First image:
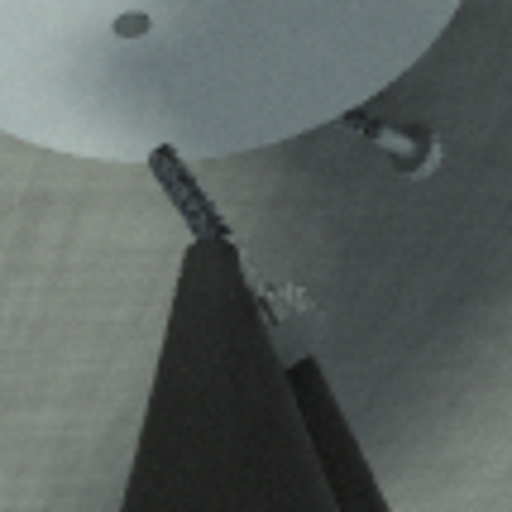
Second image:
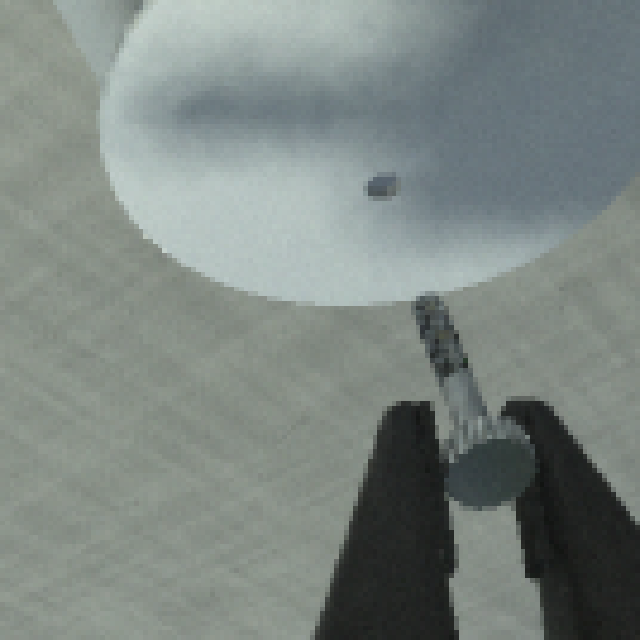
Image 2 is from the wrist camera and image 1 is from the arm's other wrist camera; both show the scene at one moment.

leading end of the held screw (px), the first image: (161, 156)
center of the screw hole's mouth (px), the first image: (131, 24)
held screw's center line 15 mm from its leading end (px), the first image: (220, 244)
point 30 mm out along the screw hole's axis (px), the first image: (169, 230)
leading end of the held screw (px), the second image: (427, 306)
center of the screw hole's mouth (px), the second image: (383, 186)
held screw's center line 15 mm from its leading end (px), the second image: (457, 383)
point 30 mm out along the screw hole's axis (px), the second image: (426, 386)
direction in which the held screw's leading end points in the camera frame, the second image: [0.00, -0.56, 0.83]
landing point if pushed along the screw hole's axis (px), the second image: (399, 187)
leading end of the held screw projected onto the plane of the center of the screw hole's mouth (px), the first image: (138, 35)
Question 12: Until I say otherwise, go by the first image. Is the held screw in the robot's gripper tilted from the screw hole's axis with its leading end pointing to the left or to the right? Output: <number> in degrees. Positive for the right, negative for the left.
-18
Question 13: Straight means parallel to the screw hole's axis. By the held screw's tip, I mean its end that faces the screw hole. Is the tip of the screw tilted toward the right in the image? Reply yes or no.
no
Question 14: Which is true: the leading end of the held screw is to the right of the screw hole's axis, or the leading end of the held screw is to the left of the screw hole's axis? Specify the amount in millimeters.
0.6 mm right
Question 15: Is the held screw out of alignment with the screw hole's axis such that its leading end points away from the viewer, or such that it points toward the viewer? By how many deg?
9 degrees away
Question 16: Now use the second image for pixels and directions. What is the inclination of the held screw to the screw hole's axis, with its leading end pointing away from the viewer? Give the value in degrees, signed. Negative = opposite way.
+19
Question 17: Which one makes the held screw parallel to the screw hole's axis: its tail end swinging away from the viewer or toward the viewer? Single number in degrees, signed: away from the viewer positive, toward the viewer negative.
+19
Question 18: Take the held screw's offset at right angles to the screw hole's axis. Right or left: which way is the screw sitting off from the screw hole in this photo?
right
